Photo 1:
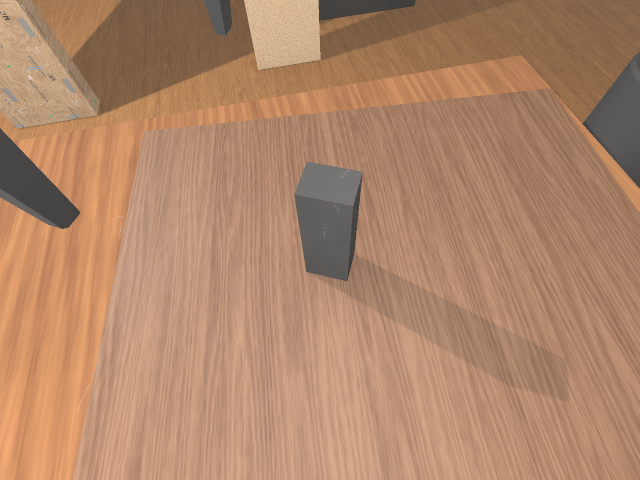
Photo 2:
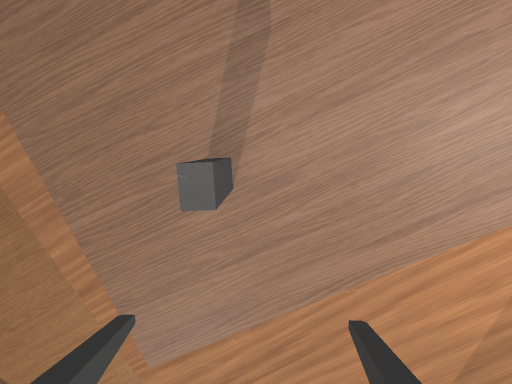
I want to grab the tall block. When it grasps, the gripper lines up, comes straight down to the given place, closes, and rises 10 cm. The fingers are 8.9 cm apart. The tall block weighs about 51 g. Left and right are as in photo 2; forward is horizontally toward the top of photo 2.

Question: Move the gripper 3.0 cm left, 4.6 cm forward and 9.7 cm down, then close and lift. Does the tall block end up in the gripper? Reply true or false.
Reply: true
